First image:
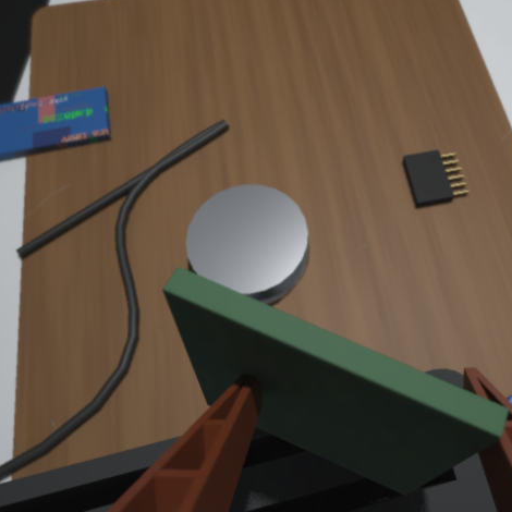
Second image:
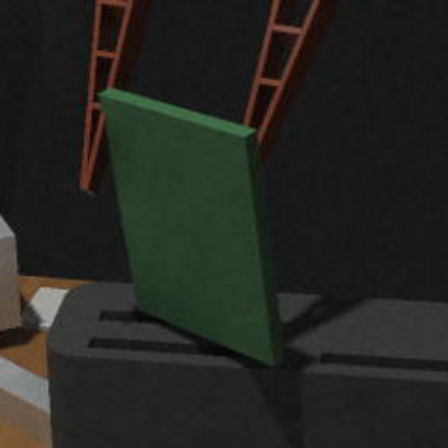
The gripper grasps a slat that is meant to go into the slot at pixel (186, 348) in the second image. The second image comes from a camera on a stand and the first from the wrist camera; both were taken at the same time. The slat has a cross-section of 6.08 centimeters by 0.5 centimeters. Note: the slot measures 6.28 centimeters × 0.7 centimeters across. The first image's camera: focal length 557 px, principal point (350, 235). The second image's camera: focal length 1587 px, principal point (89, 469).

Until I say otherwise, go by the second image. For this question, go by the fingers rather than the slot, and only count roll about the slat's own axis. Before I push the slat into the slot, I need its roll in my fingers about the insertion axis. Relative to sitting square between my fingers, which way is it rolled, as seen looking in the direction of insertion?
Clockwise
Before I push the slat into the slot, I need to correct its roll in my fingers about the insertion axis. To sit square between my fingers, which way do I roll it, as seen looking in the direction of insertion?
Counterclockwise
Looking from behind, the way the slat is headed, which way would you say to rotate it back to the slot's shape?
Counterclockwise.
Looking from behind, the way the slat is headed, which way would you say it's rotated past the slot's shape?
Clockwise.
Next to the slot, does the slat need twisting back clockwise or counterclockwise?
counterclockwise
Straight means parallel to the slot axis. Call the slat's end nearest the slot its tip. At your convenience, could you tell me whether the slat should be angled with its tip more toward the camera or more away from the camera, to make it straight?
Toward
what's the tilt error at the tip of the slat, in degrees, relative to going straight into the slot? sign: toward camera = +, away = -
-2.8°
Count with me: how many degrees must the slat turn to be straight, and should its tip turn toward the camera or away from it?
2.8 degrees, toward the camera.
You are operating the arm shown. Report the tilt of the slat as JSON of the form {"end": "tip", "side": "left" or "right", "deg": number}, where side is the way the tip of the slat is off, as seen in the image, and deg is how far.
{"end": "tip", "side": "right", "deg": 7.7}
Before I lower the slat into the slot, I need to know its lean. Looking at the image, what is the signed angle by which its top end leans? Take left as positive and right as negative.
7.7°
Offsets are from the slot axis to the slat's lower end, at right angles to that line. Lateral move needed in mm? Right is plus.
-7.2 mm
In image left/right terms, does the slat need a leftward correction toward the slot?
Yes
